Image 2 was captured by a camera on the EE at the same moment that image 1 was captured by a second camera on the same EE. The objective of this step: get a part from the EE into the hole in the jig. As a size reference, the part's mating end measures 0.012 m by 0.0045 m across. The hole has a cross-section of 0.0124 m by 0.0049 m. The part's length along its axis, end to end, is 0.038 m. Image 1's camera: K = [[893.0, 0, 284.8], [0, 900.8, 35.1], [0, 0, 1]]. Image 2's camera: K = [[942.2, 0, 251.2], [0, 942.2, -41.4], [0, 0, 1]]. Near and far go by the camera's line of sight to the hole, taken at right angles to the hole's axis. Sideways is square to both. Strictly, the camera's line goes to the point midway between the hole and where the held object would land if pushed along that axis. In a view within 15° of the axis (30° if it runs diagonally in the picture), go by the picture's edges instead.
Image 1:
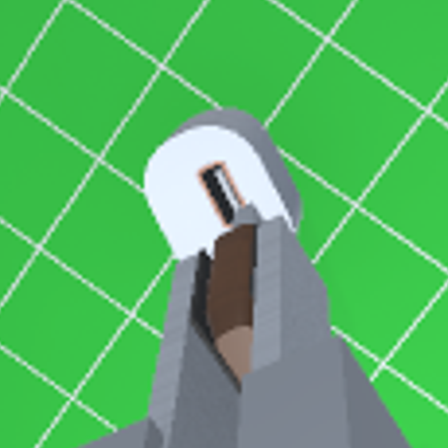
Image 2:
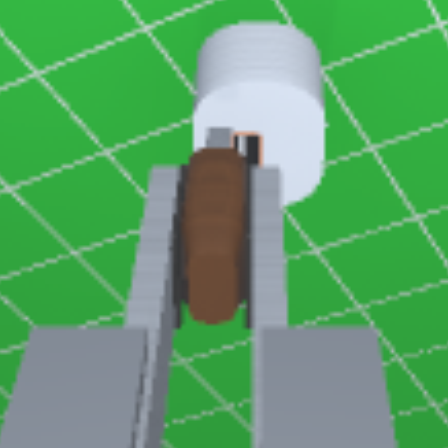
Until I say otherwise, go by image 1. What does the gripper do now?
Tilt the part's rear end 12 degrees left and 9 degrees towards the camera, pivoting on its tip. Move the part 9.3 mm left and 0.8 mm towards the camera. Then push it straight in.
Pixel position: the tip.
(257, 229)
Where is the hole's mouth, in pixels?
(223, 194)
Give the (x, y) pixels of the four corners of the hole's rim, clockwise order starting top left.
(199, 173), (220, 163), (247, 216), (227, 225)
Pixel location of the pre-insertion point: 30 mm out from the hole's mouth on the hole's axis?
(192, 249)
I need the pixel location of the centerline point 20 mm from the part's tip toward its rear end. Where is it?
(254, 291)
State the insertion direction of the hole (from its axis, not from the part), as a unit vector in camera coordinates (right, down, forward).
[0.12, -0.14, 0.98]
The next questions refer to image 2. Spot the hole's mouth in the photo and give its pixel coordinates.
(245, 157)
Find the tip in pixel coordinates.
(219, 153)
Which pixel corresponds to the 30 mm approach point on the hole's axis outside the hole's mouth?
(244, 286)
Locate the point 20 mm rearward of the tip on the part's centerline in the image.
(216, 218)
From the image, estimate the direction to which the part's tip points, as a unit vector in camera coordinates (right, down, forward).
[0.00, -0.36, 0.93]
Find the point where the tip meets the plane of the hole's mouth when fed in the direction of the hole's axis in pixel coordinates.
(220, 129)
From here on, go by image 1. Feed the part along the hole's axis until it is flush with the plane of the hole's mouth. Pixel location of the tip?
(261, 218)
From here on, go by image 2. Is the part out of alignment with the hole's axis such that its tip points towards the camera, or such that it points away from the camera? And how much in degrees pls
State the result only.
14 degrees away
